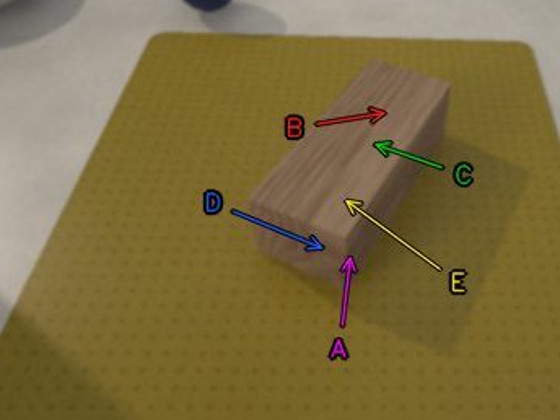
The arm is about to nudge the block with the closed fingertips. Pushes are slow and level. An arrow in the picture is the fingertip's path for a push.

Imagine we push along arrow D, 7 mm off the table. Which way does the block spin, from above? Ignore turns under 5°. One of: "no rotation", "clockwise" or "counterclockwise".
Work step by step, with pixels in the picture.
The push goes from (232, 211) to (321, 247).
In the picture, it goes mostly right.
The center of mass is at (360, 161). Projected to the push's height, it's at (360, 179).
The push's line passes below the center of mass.
Pushing right, below the center of mass, turns it counterclockwise.
Answer: counterclockwise
